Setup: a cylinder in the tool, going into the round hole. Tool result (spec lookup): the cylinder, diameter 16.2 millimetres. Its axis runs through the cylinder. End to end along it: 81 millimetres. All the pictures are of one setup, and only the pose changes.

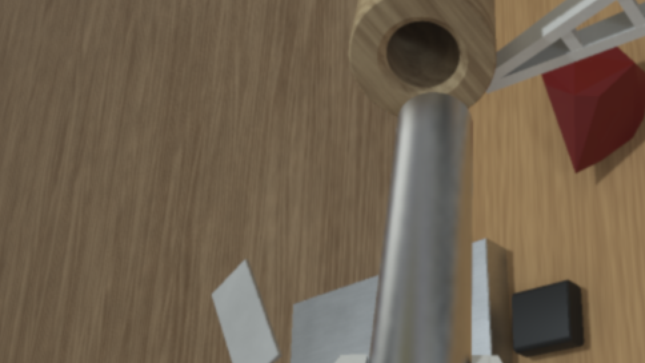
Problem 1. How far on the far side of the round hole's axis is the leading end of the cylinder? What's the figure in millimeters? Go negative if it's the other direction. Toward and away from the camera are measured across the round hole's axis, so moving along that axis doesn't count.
5.5
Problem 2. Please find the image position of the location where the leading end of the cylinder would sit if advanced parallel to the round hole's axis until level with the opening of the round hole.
x=437, y=82
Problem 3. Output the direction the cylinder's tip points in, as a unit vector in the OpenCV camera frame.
[0.01, -0.71, 0.70]

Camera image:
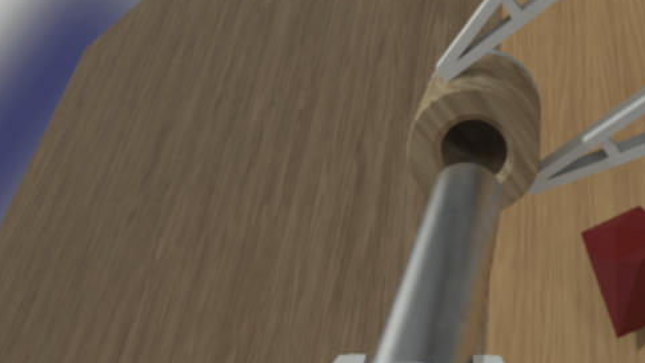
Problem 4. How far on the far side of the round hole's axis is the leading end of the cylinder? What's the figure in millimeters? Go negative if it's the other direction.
2.2
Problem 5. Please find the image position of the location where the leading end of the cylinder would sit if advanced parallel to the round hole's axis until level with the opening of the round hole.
x=473, y=163
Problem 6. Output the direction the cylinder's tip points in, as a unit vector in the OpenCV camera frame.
[0.11, -0.50, 0.86]

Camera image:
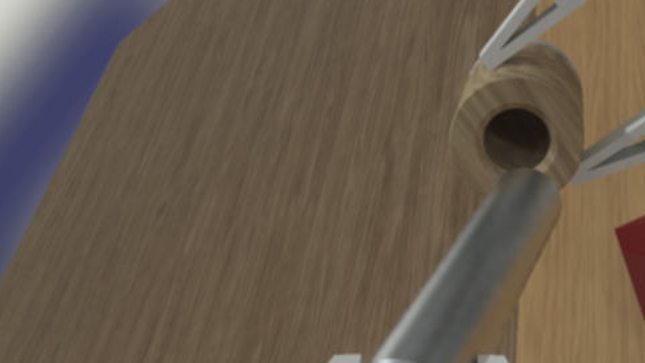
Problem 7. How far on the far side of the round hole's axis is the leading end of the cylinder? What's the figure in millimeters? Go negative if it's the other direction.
4.7
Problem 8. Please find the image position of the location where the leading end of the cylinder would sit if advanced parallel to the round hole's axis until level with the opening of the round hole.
x=532, y=164
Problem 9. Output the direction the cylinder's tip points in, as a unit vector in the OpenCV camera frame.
[0.29, -0.48, 0.83]

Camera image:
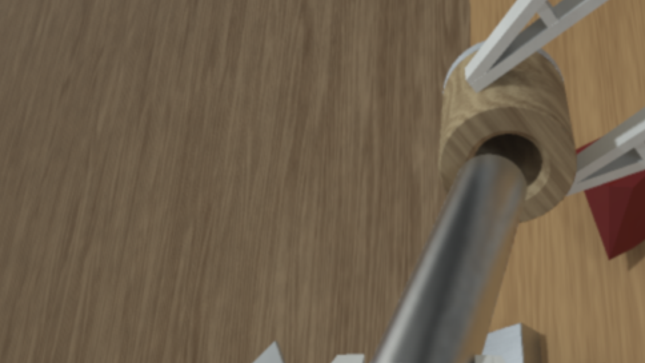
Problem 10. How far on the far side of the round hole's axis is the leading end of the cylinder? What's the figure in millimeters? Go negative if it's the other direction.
-2.9
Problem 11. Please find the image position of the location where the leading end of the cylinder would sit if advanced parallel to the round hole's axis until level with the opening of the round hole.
x=491, y=158
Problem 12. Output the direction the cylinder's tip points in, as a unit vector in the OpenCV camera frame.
[0.18, -0.53, 0.83]

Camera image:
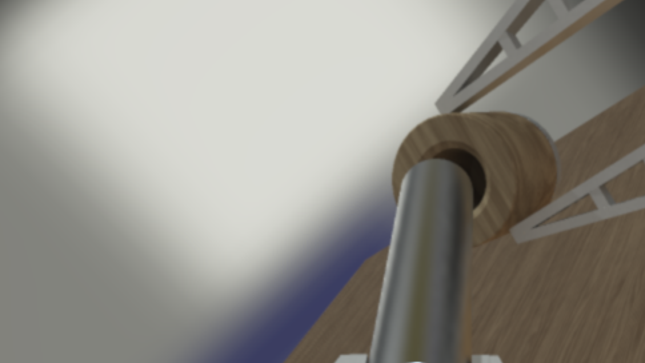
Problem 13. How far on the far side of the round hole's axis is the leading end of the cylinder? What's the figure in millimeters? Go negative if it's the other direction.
-1.7
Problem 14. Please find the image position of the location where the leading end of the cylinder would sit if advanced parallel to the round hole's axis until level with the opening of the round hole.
x=458, y=184
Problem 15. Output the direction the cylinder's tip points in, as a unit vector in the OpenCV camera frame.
[0.01, -0.51, 0.86]

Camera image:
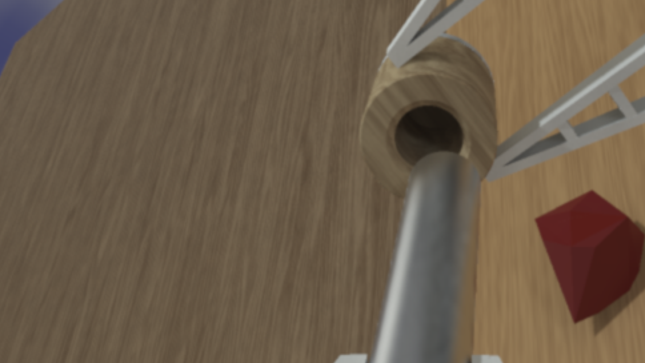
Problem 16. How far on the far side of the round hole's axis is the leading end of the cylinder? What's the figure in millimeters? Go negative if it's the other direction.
3.8
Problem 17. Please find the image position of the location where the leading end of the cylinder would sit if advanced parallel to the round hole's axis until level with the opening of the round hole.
x=447, y=158
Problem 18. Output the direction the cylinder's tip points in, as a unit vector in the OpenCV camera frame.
[0.04, -0.54, 0.84]

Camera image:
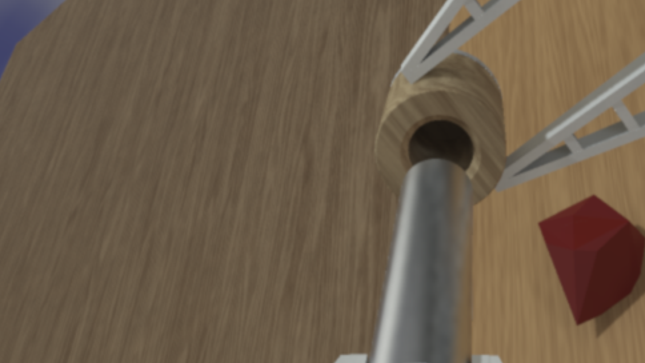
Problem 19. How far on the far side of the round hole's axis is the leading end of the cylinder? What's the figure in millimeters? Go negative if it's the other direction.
0.0
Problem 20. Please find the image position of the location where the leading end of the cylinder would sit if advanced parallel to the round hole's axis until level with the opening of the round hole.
x=440, y=154
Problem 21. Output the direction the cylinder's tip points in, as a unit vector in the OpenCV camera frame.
[0.01, -0.51, 0.86]

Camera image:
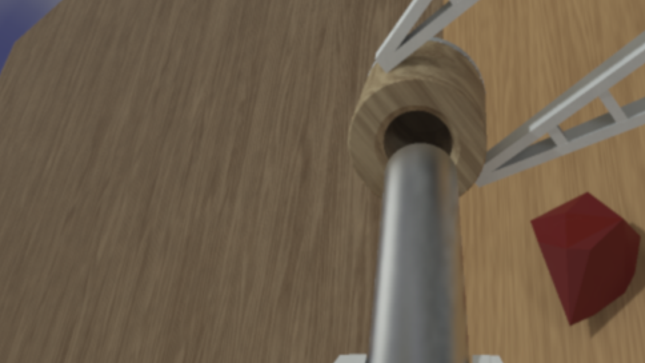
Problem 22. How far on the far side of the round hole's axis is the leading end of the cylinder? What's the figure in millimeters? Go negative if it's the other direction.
1.3
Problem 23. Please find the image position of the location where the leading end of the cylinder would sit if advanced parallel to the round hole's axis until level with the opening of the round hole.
x=423, y=153
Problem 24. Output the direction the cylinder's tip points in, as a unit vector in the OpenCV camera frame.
[-0.04, -0.56, 0.83]
